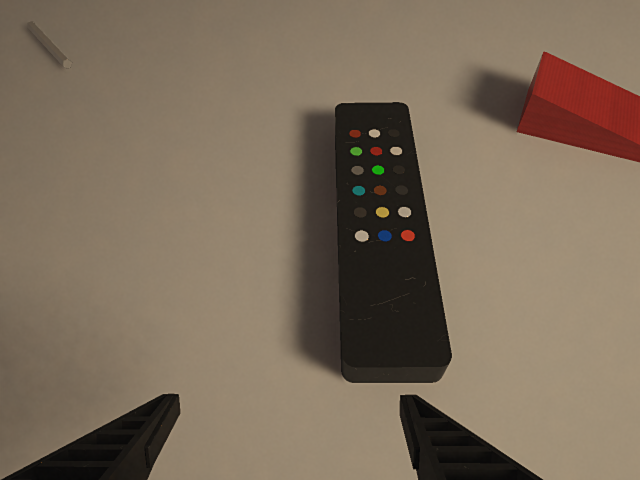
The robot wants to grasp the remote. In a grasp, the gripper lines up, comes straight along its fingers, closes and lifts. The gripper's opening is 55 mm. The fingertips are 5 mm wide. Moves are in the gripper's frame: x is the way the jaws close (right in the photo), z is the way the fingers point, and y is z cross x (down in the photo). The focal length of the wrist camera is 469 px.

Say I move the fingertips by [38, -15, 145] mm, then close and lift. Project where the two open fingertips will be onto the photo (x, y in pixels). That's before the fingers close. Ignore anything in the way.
[329, 227] and [430, 227]

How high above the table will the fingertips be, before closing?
14 mm

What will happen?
It's held firmly, and lifts cleanly.
